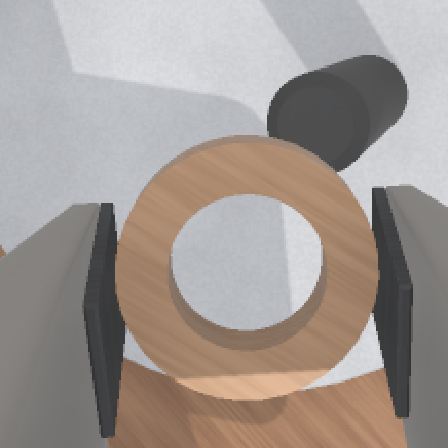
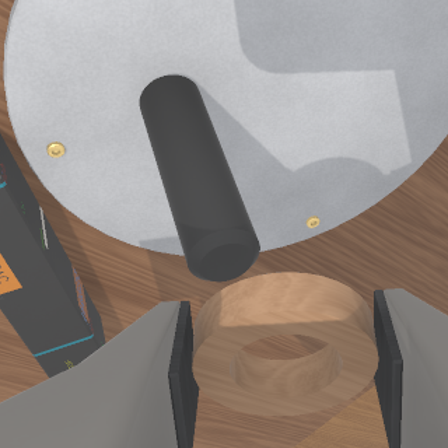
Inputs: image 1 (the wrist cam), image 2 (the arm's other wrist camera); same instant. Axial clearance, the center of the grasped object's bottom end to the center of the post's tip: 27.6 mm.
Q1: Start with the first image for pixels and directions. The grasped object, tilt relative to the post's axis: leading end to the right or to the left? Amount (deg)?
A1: 15° left
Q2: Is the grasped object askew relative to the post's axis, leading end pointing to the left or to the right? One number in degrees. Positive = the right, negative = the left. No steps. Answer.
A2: -15
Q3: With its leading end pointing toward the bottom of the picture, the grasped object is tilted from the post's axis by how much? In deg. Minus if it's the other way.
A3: 0
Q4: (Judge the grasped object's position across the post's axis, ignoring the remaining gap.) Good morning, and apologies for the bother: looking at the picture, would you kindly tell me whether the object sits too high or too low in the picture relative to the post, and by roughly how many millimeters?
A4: Too low, by 12.8 mm
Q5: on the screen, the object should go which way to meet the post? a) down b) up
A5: b
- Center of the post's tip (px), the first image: (315, 125)
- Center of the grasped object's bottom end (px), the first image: (246, 257)
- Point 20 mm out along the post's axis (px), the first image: (285, 142)
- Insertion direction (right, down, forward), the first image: [0.22, -0.10, 0.97]
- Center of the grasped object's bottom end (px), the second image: (284, 329)
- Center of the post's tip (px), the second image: (226, 263)
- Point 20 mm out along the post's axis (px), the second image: (254, 342)
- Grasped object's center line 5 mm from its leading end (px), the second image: (285, 354)
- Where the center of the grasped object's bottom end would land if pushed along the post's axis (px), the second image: (239, 214)
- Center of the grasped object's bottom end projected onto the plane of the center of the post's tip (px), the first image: (294, 213)
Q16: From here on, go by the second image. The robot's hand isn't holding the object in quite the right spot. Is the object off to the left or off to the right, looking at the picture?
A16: It's off to the right.
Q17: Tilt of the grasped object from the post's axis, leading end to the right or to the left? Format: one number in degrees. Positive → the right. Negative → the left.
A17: +15
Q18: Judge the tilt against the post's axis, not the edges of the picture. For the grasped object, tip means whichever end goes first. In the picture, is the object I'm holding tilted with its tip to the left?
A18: No
